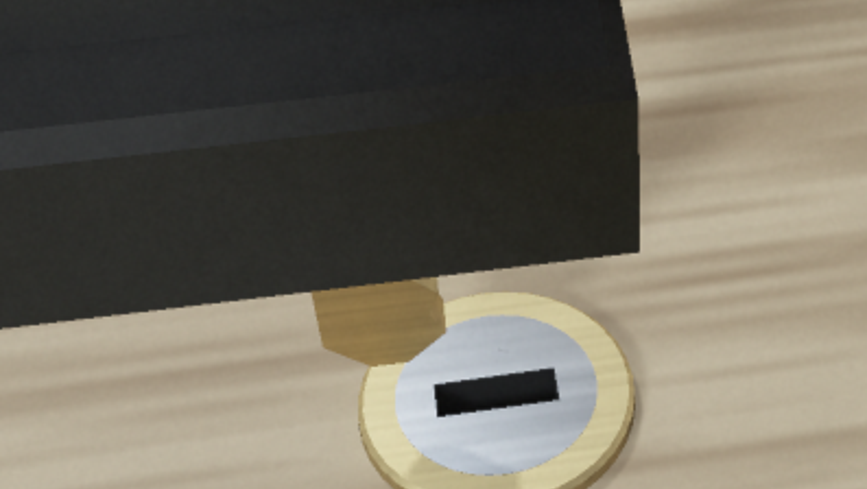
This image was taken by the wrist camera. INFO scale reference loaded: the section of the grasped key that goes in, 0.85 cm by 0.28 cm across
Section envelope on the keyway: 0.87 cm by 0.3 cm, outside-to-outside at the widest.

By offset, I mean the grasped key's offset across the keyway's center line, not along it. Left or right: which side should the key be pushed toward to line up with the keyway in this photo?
right
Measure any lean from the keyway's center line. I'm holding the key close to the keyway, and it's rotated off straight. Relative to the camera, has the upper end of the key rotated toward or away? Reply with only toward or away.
toward
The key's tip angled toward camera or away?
away
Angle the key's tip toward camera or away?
toward
